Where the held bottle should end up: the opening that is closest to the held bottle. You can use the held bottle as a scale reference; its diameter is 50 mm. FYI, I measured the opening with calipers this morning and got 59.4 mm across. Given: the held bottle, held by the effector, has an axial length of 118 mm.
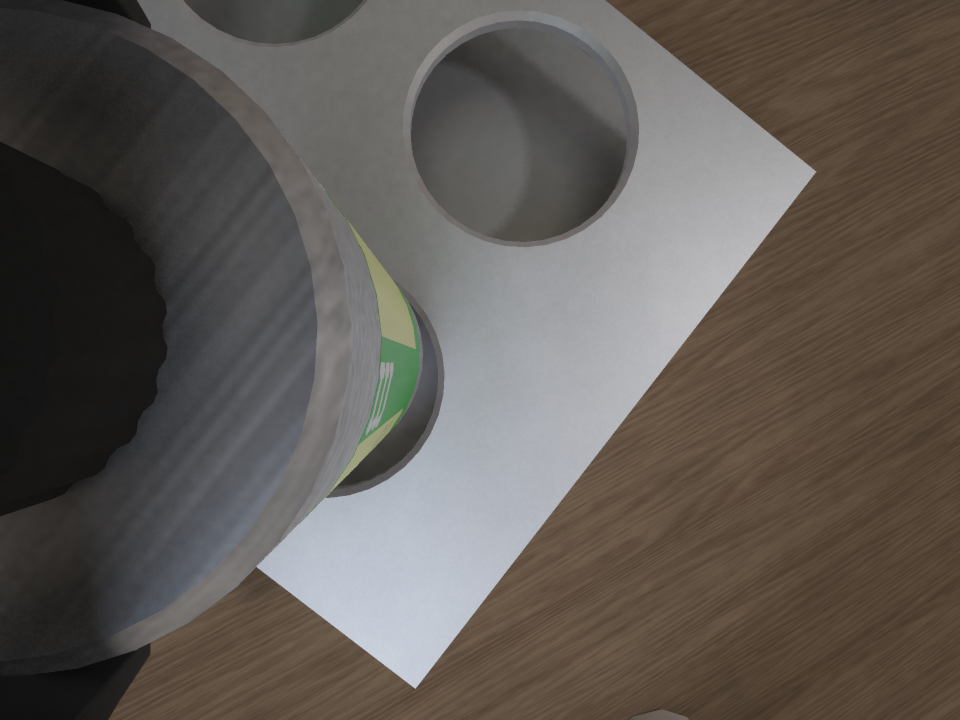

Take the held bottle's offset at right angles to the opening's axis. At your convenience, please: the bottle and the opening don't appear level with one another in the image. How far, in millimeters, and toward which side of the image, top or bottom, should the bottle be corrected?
Toward the bottom, 6 mm
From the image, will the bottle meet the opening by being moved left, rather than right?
Yes
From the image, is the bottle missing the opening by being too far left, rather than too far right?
No
